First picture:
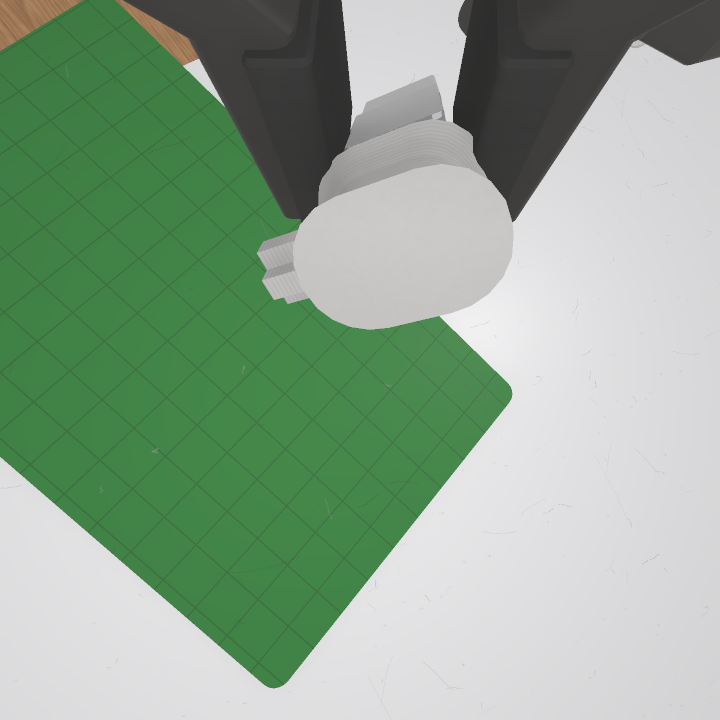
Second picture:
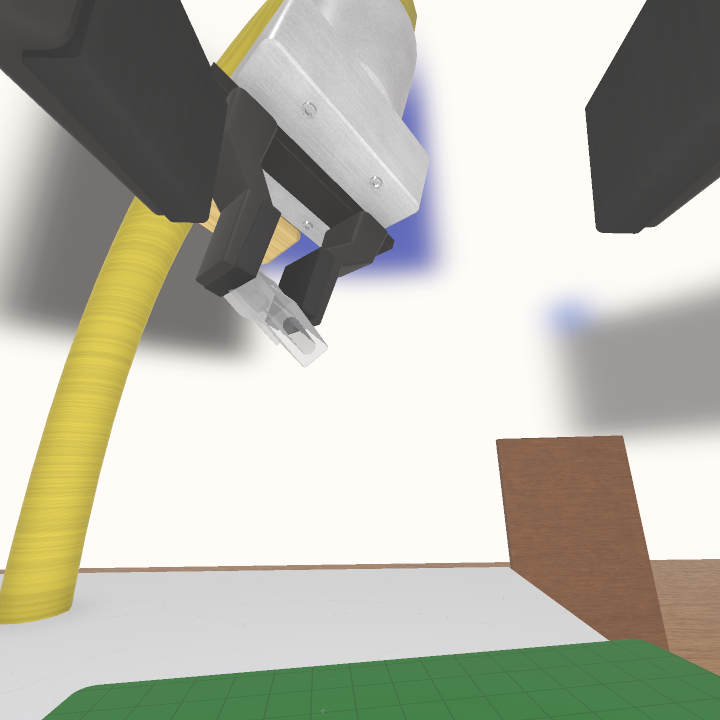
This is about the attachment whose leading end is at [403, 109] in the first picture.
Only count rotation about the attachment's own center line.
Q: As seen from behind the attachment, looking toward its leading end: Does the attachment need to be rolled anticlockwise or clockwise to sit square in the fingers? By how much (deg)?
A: 19° clockwise
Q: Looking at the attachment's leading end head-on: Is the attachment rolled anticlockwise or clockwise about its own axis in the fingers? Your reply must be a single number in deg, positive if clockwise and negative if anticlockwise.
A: 19
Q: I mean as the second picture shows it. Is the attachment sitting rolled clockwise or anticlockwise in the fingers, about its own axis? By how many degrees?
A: 19° clockwise
